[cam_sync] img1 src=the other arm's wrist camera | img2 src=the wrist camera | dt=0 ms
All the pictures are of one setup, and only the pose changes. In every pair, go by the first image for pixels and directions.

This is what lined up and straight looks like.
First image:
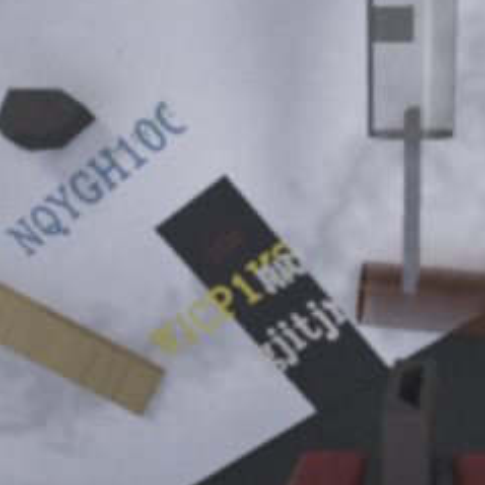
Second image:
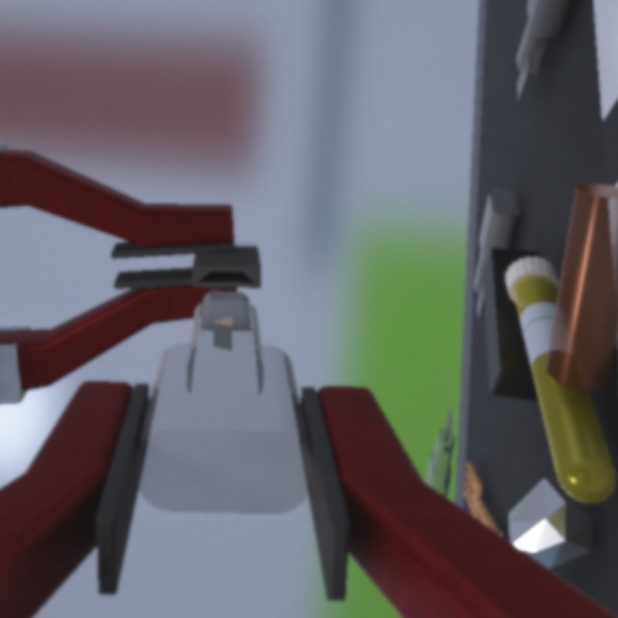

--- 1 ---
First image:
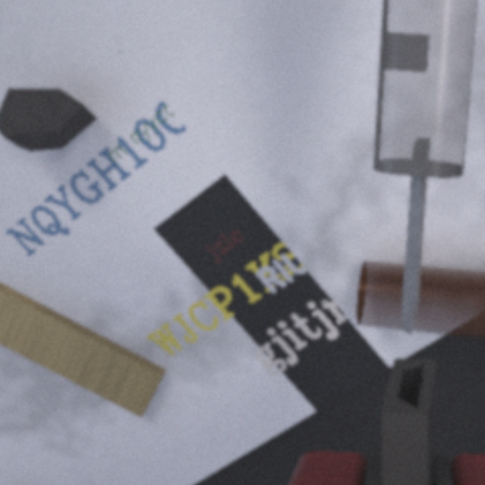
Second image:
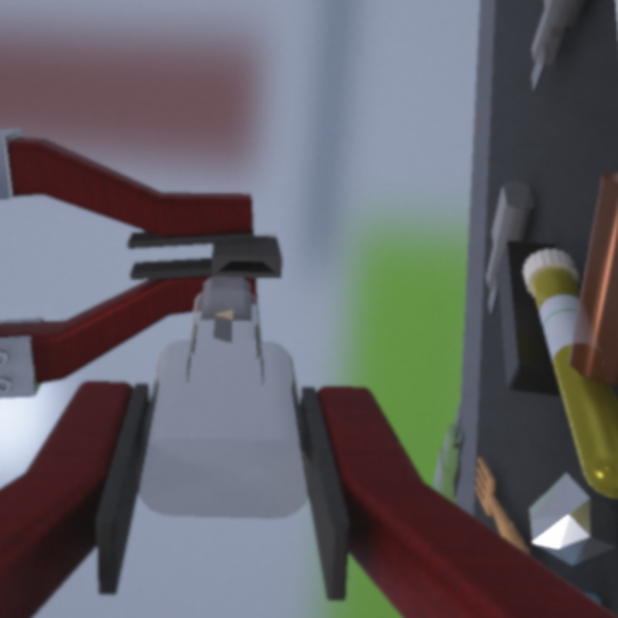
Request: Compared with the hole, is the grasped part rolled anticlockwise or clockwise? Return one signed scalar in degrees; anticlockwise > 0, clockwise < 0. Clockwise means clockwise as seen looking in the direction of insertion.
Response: 0.0
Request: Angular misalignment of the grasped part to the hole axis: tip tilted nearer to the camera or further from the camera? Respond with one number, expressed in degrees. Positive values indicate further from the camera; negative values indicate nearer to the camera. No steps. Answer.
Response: +0.4
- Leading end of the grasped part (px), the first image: (409, 320)
